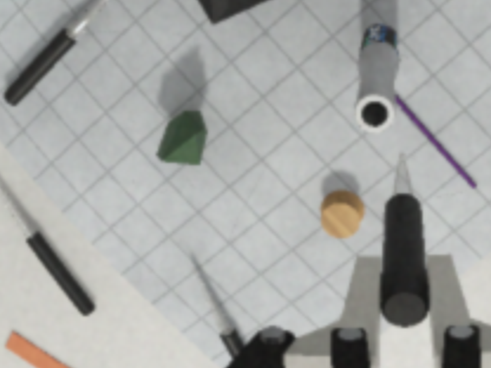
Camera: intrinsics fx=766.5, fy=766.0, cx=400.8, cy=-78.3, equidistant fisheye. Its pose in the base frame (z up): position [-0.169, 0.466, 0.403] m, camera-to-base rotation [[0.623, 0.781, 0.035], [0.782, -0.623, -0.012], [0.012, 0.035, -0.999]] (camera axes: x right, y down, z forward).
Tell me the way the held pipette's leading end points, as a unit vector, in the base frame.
[0.01, 0.00, -1.00]
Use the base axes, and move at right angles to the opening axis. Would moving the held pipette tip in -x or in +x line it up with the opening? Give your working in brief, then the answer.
Move right ≈ -10.0 mm, along [0.64, 0.77, 0.00]
Move away from the camera ≈ -15.1 mm, along [0.77, -0.64, 0.00]
x: -10.0 × 0.64 + -15.1 × 0.77 = -18.0 mm
Answer: -x
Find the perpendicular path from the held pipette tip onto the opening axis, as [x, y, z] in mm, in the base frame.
[-18.0, 1.9, 0.0]
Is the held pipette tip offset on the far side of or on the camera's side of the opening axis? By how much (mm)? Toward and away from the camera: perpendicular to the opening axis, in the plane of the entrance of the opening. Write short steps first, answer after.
Leading end at [401, 154], opening at [374, 114]
Gap along the axis ≈ 0.2 mm
Pushed straight in, it lands at [401, 154]
Its miss has a component of 39.6 px away from the camera
Scale that way ≈ 2.62 px/mm
Offset = 39.6 / 2.62 = 15.1 mm
Answer: 15.1 mm to the far side
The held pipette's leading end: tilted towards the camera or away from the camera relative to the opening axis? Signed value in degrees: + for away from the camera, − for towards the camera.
0
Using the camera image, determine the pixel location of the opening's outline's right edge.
[388, 114]
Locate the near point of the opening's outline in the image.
[374, 101]
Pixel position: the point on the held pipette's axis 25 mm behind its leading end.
[402, 178]
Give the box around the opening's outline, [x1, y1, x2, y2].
[361, 101, 388, 126]
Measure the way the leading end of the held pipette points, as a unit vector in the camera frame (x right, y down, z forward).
[-0.01, -0.03, 1.00]
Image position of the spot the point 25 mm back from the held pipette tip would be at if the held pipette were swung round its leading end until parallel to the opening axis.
[402, 178]
